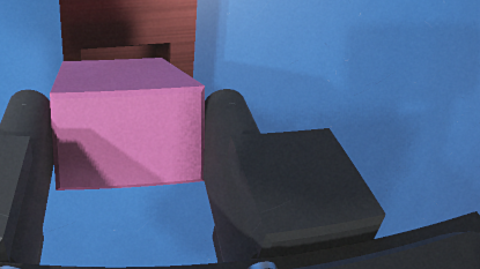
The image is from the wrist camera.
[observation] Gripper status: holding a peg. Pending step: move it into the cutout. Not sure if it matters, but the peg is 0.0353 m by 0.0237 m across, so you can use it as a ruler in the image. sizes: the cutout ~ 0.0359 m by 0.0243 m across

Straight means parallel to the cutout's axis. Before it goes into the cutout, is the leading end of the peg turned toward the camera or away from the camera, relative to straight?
away
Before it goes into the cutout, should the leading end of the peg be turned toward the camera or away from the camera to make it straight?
toward
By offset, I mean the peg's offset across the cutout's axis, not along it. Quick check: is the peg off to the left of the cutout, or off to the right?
It's off to the left.
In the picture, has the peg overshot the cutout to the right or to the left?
It has overshot to the left.
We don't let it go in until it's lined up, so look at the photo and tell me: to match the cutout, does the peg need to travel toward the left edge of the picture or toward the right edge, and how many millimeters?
Toward the right edge, 6.3 mm
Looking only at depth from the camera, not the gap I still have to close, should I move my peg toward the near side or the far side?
Toward the far side.
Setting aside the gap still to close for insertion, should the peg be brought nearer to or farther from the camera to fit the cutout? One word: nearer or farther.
farther
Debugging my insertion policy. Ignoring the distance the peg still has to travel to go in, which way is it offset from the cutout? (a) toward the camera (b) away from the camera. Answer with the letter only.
a
